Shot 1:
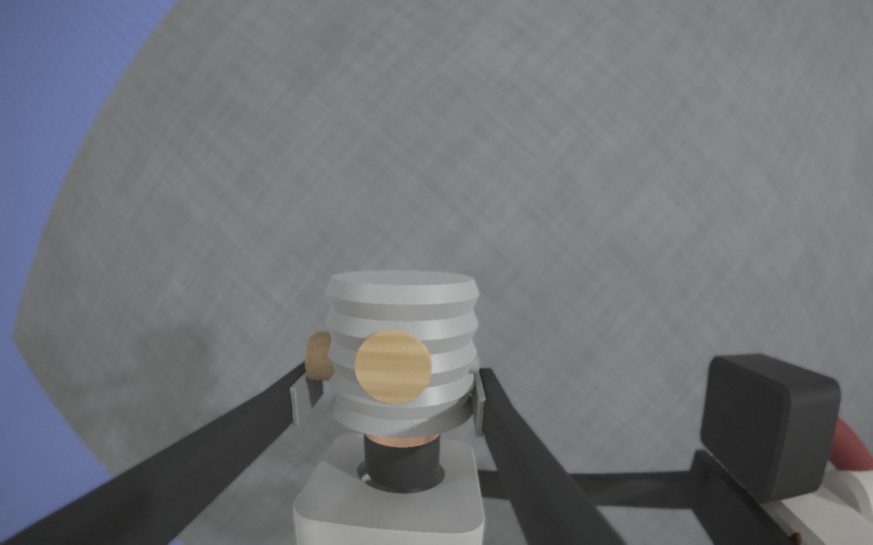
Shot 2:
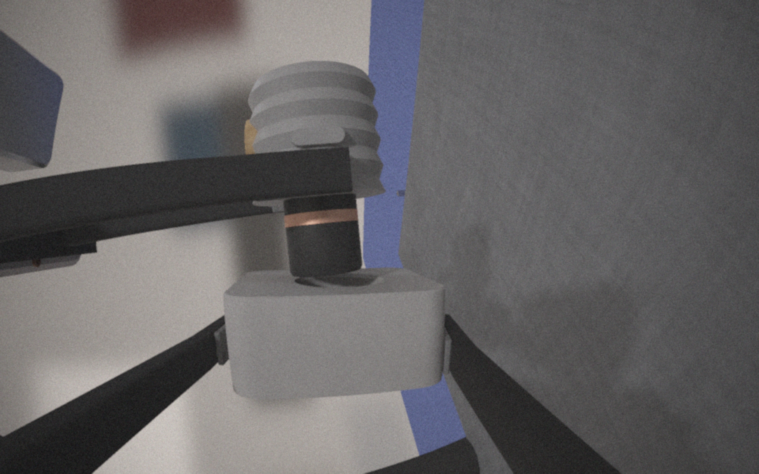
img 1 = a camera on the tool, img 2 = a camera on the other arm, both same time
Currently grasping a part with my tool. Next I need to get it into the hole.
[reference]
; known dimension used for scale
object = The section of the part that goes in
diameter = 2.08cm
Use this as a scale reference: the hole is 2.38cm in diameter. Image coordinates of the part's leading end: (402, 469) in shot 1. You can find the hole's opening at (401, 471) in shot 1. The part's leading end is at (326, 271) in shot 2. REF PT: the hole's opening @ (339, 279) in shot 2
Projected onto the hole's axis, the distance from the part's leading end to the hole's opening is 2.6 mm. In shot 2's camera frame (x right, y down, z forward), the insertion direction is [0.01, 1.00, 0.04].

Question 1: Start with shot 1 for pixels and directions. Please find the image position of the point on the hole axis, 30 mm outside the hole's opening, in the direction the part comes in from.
(403, 375)
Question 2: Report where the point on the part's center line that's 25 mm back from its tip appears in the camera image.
(401, 390)
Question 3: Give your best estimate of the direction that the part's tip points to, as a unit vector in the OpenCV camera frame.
[-0.02, 1.00, 0.09]
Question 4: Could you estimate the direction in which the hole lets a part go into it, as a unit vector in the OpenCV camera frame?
[-0.05, 1.00, 0.01]
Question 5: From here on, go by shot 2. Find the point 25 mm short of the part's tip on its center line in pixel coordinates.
(318, 184)
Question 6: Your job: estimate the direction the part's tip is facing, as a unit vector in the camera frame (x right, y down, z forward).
[0.10, 0.99, 0.04]
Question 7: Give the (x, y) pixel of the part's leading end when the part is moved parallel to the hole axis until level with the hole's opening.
(326, 280)
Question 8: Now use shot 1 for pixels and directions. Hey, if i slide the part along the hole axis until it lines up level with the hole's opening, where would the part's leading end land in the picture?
(402, 477)
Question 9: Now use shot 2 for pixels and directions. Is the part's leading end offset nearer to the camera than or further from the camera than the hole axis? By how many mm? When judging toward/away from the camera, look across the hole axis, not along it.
1 mm nearer
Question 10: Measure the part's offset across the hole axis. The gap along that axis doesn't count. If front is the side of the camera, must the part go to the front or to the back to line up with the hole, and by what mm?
To the back, 1 mm.
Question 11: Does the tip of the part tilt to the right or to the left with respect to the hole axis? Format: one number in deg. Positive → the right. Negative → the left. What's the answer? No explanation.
5.1
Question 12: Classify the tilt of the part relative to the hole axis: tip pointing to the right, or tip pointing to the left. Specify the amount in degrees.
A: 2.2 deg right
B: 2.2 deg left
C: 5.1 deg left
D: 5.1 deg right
D
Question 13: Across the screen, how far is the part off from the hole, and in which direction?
3 mm to the left
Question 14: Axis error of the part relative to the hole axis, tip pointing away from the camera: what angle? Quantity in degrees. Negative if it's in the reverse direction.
-0.9
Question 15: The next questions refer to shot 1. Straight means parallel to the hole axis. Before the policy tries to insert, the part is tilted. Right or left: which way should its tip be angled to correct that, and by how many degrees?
Left, 1.7 degrees
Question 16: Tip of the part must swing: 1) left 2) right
1
